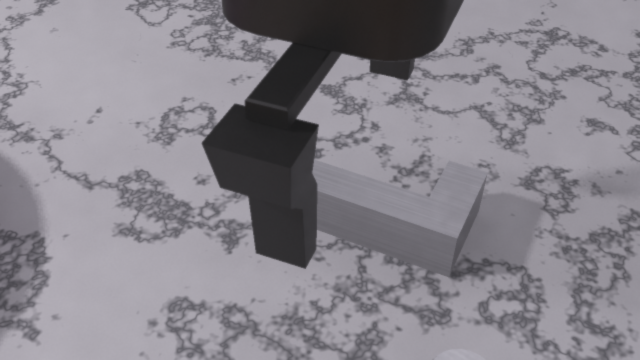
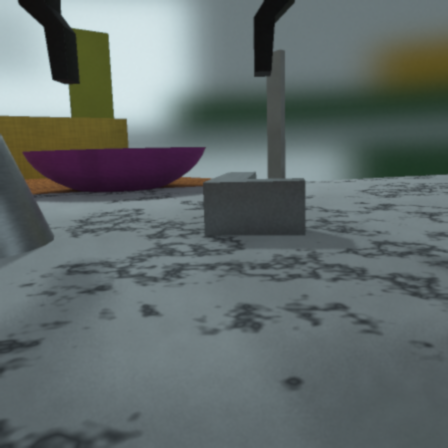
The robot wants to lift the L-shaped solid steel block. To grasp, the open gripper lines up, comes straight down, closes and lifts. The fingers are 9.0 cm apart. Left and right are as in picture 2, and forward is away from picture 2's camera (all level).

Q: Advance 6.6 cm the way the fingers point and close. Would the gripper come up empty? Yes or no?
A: No
